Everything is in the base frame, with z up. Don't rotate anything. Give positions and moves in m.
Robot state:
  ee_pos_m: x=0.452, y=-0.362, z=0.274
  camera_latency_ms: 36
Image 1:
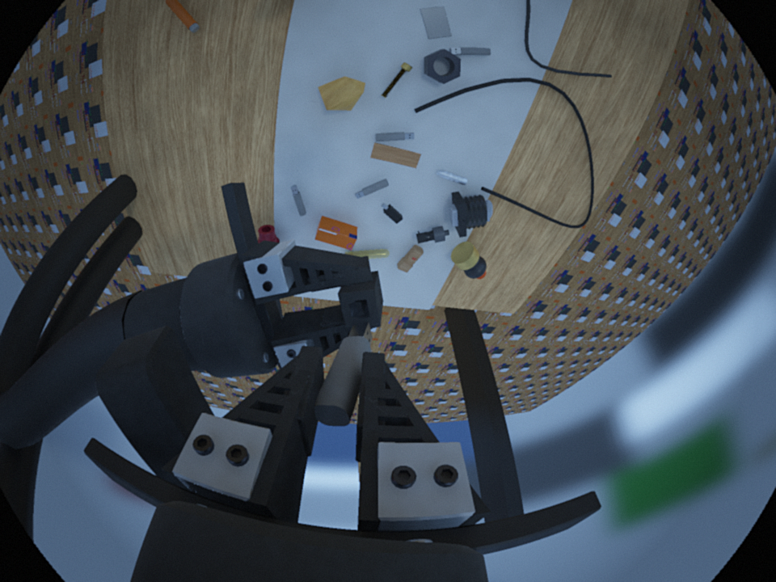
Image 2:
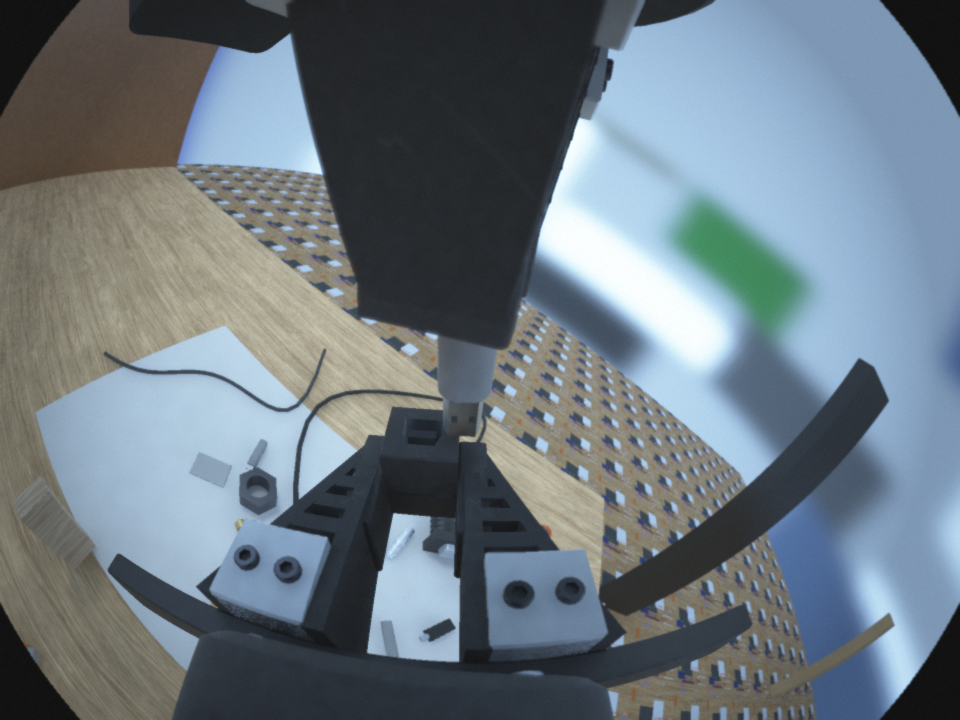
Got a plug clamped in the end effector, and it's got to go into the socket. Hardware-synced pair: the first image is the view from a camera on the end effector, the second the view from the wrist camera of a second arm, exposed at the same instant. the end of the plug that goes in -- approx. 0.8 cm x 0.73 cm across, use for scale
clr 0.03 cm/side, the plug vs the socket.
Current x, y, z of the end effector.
x=0.452, y=-0.362, z=0.274
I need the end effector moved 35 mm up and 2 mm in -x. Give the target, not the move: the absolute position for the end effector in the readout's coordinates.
x=0.450, y=-0.362, z=0.309
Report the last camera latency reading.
36 ms
